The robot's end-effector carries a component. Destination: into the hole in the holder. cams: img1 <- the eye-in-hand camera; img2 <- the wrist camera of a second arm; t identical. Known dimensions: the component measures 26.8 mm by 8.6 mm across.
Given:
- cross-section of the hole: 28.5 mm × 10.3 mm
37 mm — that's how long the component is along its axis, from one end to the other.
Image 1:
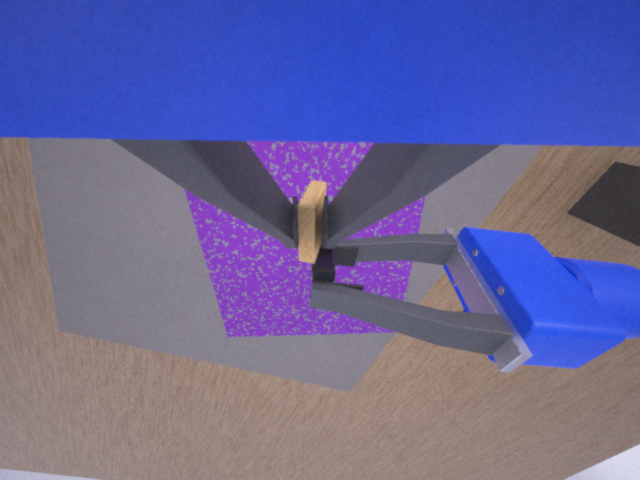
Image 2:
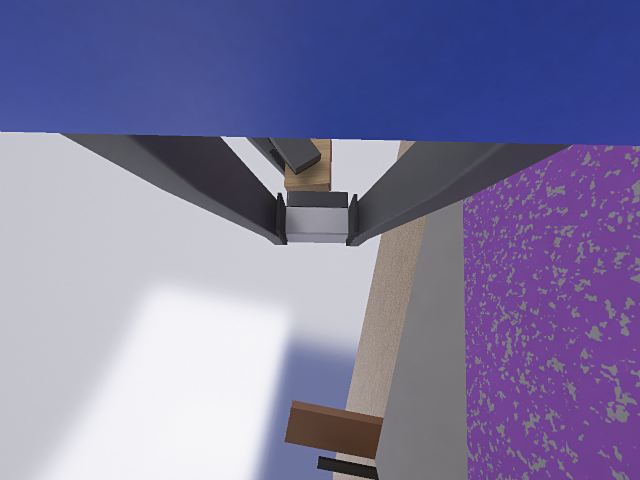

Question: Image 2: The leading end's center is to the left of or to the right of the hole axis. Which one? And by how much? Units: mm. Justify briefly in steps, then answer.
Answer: Leading end at (307, 189), hole at (317, 197)
Gap along the axis ≈ 8.9 mm
Pushed straight in, it lands at (307, 203)
Its miss has a component of 10.0 px to the left
Scale that way ≈ 1.78 px/mm
Offset = 10.0 / 1.78 = 5.6 mm
Final answer: left, 5.6 mm
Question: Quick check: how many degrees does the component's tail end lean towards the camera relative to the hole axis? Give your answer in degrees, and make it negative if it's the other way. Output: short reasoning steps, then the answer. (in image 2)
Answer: Leading end at (307, 189)
10 mm back along its center line: (308, 175)
If it were straight, that would be at (308, 175)
The difference has a component of 0.3 px nearer to the camera
At about 0.97 px/mm, that's 0.3 / 0.97 = 0.3 mm
Its tail end leans asin(0.3 / 10) = 2° that way, so its leading end points further from the camera
Final answer: 2
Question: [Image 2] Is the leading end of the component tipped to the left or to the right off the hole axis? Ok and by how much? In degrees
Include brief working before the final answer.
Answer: Leading end at (307, 189)
10 mm back along its center line: (308, 175)
If it were straight, that would be at (308, 175)
The difference has a component of 0.1 px to the right
At about 1.67 px/mm, that's 0.1 / 1.67 = 0.1 mm
Its tail end leans asin(0.1 / 10) = 1° that way, so its leading end points to the left
Final answer: left, 1°
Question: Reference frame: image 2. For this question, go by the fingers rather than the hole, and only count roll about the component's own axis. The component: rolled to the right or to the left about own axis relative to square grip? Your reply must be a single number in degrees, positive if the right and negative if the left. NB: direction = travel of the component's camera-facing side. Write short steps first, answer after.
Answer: Across its leading end, its midline runs from (287, 191) to (328, 188)
Square in the fingers, that would run from (286, 188) to (328, 191)
So it's rolled about 14° to the left
Final answer: -14
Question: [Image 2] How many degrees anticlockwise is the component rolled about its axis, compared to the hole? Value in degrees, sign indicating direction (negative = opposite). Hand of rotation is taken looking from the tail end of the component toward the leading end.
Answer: -11
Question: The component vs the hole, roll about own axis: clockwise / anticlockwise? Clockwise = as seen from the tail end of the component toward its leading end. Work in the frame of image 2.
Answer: clockwise
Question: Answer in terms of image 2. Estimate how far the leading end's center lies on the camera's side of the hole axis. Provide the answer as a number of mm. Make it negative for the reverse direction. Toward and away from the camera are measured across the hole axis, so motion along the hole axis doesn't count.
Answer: -6.8
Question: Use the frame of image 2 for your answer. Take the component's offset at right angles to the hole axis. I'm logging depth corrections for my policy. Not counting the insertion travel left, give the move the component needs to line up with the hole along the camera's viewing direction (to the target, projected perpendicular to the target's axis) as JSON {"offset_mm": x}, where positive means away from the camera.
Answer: {"offset_mm": -6.8}
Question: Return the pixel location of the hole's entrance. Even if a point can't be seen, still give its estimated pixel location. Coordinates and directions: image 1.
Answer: (323, 252)
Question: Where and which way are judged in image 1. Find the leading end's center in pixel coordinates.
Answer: (312, 248)
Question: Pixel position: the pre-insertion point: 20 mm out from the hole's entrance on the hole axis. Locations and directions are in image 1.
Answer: (323, 227)
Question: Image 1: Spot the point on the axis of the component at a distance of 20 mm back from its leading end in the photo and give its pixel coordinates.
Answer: (312, 219)
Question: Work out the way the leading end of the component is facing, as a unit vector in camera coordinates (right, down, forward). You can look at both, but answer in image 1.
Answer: [-0.02, 0.78, 0.63]
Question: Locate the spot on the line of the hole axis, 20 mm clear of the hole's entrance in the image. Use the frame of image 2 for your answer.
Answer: (318, 167)
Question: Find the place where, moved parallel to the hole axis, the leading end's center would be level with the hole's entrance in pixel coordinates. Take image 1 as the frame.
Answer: (312, 259)
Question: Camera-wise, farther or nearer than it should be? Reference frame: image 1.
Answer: Nearer
